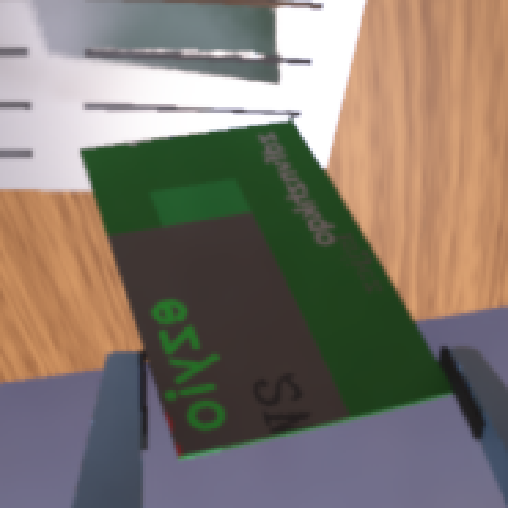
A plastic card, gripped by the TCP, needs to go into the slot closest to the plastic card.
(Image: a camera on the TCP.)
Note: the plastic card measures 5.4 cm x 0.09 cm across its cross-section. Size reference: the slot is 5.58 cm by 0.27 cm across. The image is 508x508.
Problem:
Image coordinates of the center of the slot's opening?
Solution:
(195, 108)
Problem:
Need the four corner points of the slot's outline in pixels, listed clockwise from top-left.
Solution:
(84, 101), (303, 109), (301, 118), (84, 110)
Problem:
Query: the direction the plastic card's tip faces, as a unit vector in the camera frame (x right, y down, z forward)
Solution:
[-0.23, -0.72, 0.66]
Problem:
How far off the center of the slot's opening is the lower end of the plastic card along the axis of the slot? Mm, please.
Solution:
12.1 mm
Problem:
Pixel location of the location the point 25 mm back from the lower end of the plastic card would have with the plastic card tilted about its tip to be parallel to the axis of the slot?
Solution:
(196, 203)
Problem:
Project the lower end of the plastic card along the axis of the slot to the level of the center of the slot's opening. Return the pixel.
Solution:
(186, 103)
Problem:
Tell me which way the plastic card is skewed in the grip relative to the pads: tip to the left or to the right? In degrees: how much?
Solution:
13 deg left
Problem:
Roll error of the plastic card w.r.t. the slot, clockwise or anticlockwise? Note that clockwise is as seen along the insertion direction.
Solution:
anticlockwise
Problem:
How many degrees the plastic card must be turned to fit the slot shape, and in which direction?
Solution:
2° clockwise
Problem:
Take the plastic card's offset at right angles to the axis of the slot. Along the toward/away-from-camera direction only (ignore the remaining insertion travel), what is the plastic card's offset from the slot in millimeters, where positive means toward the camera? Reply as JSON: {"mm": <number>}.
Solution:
{"mm": 2.0}
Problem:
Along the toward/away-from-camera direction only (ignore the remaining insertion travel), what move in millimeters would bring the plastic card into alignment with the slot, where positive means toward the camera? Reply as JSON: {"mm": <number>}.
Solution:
{"mm": -2.0}
